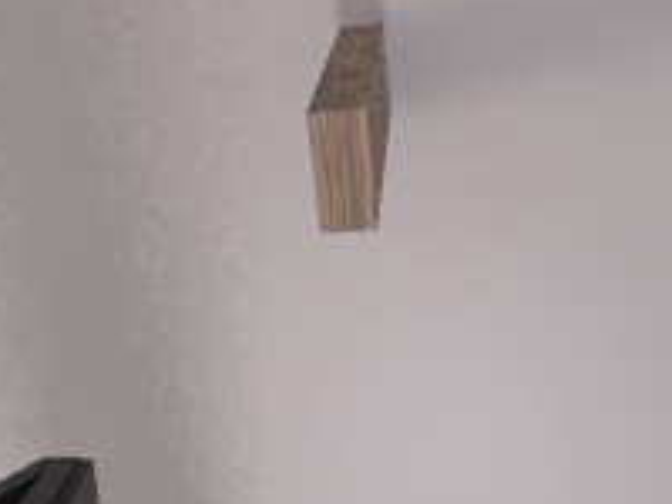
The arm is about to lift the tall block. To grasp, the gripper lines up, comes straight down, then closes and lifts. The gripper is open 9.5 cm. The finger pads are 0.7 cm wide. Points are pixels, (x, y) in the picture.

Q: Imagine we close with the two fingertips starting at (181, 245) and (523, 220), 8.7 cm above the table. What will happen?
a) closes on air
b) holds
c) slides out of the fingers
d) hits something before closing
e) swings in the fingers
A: a
